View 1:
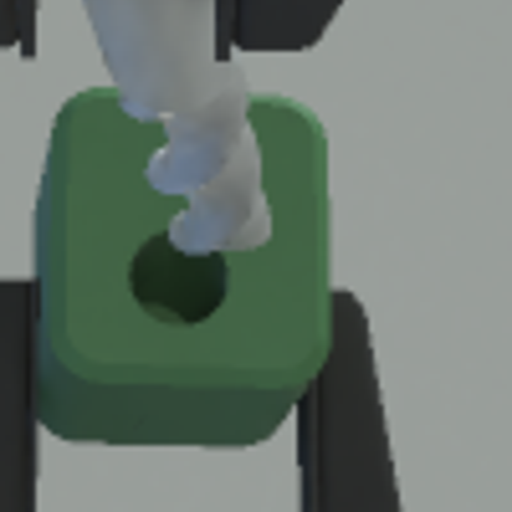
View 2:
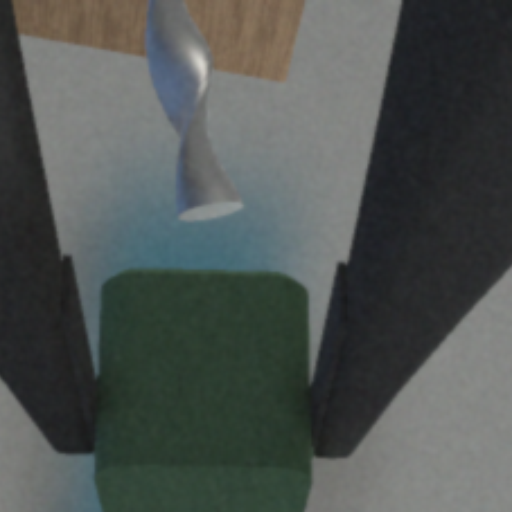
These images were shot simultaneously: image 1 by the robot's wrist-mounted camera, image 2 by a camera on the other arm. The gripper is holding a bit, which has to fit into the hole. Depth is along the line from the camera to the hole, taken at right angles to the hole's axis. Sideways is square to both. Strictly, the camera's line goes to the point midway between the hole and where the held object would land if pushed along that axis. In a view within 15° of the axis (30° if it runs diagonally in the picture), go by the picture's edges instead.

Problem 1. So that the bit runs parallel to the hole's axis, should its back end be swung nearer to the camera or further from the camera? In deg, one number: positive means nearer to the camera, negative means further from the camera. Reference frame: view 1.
-9.3

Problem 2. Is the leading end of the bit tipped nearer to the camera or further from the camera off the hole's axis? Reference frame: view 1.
further

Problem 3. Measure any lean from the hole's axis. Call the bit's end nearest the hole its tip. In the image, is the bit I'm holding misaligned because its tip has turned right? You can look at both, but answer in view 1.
Yes

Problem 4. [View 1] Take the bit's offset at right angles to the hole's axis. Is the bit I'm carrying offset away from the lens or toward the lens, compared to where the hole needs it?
It's offset away from the lens.
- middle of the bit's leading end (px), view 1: (220, 228)
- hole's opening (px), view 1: (179, 277)
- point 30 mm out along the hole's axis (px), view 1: (231, 155)
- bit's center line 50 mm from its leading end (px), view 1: (171, 43)
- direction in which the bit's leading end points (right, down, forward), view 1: [0.03, 0.17, 0.98]
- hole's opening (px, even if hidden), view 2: (195, 303)
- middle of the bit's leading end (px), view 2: (210, 211)
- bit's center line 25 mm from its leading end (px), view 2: (172, 19)
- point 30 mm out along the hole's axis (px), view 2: (197, 78)
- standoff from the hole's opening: 1.22 cm
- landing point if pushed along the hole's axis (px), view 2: (210, 305)
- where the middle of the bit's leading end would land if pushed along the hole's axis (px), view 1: (199, 273)

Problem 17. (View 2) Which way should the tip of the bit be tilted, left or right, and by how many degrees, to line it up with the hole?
Left, 11.0 degrees

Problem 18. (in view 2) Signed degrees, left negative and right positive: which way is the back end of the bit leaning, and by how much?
-11.0°
